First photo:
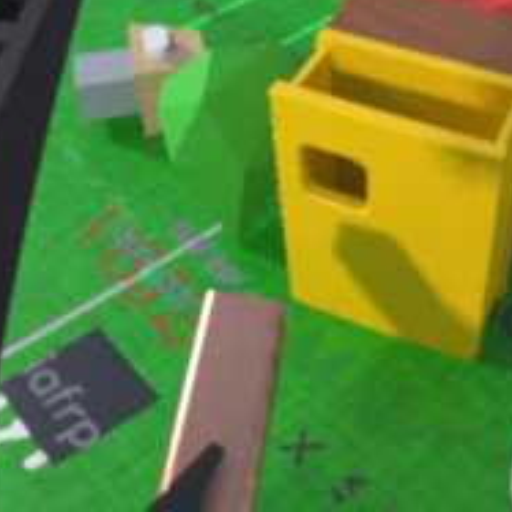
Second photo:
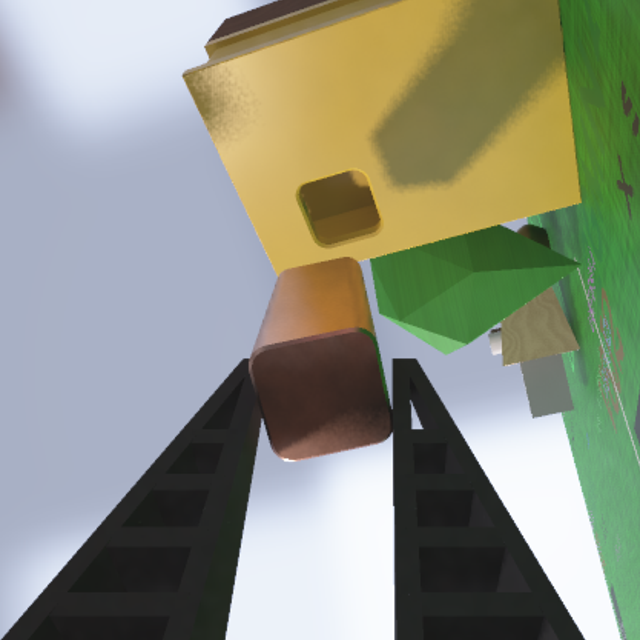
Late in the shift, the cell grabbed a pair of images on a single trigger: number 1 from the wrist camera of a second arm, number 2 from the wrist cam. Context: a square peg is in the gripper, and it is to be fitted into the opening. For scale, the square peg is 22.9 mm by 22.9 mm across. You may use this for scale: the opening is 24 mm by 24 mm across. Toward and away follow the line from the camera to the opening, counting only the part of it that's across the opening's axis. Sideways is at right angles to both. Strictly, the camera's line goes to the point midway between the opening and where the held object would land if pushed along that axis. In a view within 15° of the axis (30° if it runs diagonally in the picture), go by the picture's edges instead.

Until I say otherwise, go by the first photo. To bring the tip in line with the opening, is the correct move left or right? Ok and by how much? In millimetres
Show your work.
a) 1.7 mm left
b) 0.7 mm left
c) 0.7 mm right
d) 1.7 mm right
Tip at (247, 311), opening at (332, 179)
Gap along the axis ≈ 58.4 mm
Pushed straight in, it lands at (338, 181)
Its miss has a component of 5.2 px right
Scale that way ≈ 3.08 px/mm
Offset = 5.2 / 3.08 = 1.7 mm
Answer: a
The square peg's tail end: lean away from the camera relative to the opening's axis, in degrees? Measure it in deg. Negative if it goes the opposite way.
+2
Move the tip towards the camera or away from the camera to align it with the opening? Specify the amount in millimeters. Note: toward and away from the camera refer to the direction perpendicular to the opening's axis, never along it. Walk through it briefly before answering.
The first photo: tip at (247, 311), opening at (332, 179)
The second photo: tip at (325, 303), opening at (340, 210)
Let g be the gap along the axis, d the offset away from the first photo's camera, and s the offset to the right in the first photo
s ≈ 1.7 mm
In the first photo it looks 45.4 mm out along the axis: 0.79 g + 0.61 d = 45.4
In the second photo it looks -1.1 mm across the axis (right is positive): 1.0 d - 0.01 s = -1.1
Solving: g = 58.3 mm, d = -1.1 mm
Answer: Away, 1.1 mm
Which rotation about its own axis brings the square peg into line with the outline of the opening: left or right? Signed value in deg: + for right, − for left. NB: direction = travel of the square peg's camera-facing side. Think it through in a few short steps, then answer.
Across its tip, its midline runs from (210, 304) to (285, 317)
Matched to the opening, that would run from (210, 306) to (285, 315)
So it's rolled about 7° right
Answer: -7
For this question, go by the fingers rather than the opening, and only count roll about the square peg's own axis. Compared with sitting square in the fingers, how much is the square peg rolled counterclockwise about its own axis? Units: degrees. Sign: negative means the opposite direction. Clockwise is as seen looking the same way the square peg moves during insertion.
+11
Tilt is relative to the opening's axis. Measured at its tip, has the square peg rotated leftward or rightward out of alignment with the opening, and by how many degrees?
Leftward, 20°
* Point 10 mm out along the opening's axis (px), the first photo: (319, 200)
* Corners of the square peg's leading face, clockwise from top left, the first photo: (206, 288), (284, 301), (286, 332), (213, 319)
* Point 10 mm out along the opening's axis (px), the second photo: (338, 224)
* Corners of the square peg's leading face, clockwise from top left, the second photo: (276, 273), (356, 256), (372, 332), (296, 349)
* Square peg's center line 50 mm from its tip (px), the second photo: (324, 368)
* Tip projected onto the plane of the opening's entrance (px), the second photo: (337, 205)
